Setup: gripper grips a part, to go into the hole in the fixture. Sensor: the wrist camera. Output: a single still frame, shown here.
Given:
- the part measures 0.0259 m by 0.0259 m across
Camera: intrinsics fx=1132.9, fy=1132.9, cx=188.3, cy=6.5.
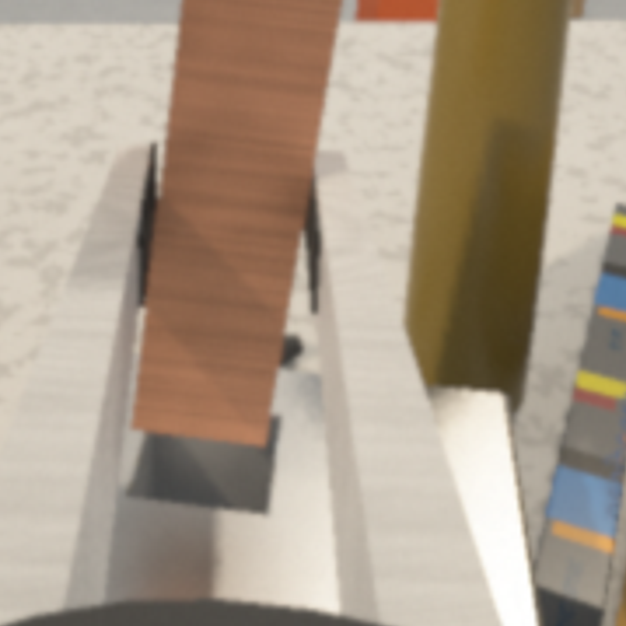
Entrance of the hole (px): (207, 454)
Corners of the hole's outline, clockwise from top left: (154, 401), (280, 416), (267, 513), (128, 495)
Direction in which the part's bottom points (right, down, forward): [-0.11, 0.92, 0.37]
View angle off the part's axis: 50°
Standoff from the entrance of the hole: 22.3 mm
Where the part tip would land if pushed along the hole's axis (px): (198, 479)
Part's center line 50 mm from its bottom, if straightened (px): (204, 172)
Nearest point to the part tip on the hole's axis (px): (209, 368)

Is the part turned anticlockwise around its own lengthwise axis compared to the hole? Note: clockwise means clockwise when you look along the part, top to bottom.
Yes

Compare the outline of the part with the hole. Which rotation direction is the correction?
Clockwise

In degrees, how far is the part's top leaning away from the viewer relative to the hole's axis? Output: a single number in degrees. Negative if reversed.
-1

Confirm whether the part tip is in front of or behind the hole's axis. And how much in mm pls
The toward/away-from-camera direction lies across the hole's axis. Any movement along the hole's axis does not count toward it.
In front, 7.3 mm

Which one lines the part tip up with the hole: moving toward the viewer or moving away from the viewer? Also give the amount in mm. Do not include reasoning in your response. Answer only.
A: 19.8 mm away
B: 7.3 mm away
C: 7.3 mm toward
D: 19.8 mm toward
B

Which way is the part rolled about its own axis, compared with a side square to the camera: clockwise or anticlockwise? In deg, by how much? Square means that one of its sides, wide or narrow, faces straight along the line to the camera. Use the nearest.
Anticlockwise, 4°
